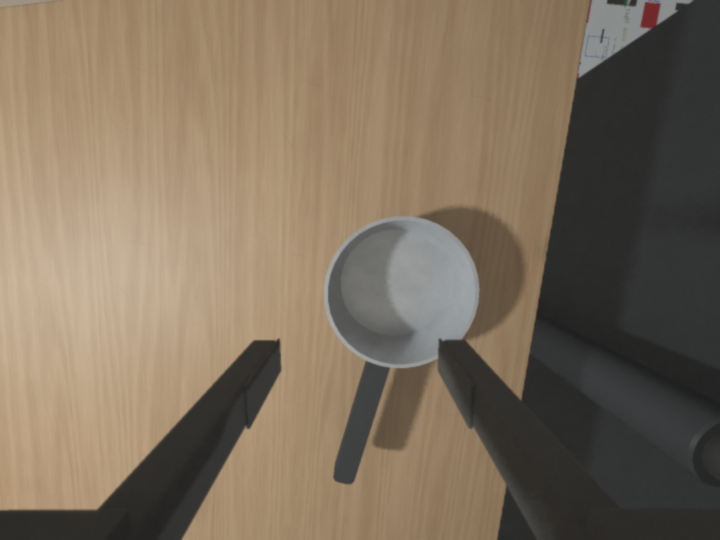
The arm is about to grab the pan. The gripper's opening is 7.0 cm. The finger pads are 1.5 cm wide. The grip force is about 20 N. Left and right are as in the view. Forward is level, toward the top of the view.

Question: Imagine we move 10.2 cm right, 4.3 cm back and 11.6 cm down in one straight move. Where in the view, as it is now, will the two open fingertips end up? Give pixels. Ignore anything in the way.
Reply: [437, 343] and [519, 343]

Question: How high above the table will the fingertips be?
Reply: 7.0 cm

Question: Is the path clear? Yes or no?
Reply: Yes
